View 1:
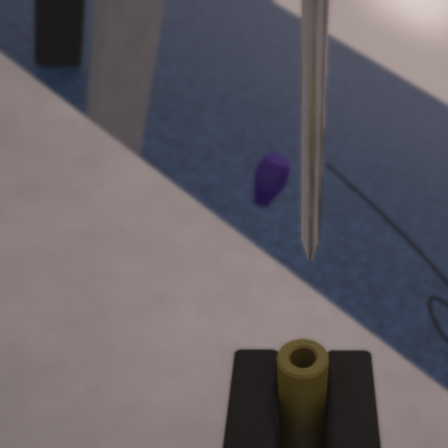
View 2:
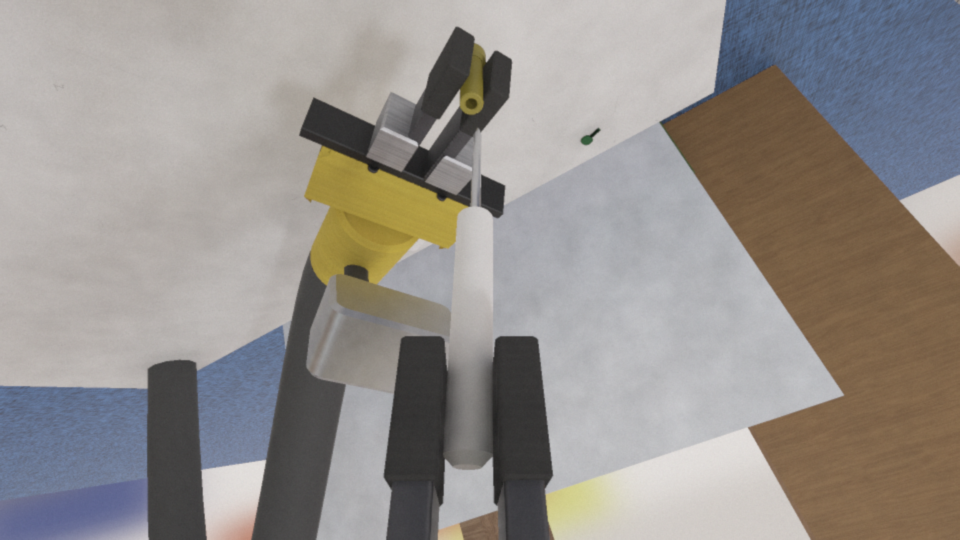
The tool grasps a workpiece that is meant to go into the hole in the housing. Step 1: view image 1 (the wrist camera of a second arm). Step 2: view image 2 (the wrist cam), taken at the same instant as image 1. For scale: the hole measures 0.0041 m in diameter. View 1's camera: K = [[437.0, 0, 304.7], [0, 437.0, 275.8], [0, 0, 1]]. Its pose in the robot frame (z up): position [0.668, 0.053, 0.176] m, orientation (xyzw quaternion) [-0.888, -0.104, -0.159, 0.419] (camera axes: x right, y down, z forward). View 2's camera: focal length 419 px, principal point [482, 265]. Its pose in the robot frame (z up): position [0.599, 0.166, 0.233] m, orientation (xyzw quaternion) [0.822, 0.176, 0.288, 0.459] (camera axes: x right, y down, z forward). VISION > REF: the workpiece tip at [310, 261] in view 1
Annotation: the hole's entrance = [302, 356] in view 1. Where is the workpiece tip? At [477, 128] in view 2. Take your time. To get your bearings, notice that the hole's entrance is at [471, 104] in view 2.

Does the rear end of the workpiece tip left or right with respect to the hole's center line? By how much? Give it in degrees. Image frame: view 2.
Left, 1°
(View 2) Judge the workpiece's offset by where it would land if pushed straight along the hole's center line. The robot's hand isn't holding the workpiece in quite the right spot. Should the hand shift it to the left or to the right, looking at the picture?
It should shift it to the left.
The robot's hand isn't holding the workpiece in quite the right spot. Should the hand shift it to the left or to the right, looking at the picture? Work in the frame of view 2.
It should shift it to the left.
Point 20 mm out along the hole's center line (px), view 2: [470, 139]
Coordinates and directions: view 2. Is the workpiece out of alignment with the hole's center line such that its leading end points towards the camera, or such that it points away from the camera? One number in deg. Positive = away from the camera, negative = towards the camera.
-2
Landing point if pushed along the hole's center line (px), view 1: [308, 343]
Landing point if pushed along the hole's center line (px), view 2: [477, 99]
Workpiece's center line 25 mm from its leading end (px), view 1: [314, 68]
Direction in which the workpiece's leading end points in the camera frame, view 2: [0.01, -0.81, 0.58]
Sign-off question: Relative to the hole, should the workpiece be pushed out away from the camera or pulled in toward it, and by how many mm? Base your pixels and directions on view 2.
Out away from the camera, 1.9 mm
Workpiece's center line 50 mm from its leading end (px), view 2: [473, 255]
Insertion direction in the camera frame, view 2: [-0.01, -0.79, 0.61]
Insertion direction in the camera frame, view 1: [-0.01, 0.78, 0.63]
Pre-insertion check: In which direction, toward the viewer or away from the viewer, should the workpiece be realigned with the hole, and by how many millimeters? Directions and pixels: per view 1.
Toward the viewer, 2.8 mm
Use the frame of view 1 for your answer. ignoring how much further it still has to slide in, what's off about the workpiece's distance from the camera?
it's too far
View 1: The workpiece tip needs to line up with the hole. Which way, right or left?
Left
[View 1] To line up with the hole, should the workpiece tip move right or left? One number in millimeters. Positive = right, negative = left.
-0.9
